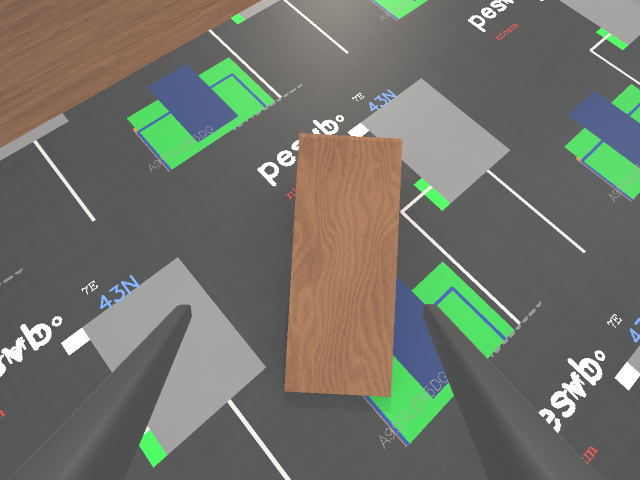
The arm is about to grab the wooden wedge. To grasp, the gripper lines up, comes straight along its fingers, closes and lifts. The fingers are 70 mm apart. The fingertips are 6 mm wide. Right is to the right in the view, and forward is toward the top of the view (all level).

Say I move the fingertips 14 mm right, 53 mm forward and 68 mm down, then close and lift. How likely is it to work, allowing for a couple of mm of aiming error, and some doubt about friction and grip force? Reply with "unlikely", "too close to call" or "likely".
likely

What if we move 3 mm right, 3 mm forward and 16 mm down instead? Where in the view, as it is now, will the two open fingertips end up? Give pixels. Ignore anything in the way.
(213, 312) and (417, 312)

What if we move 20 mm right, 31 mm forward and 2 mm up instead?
(263, 214) and (475, 215)

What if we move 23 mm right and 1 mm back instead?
(268, 315) and (498, 315)
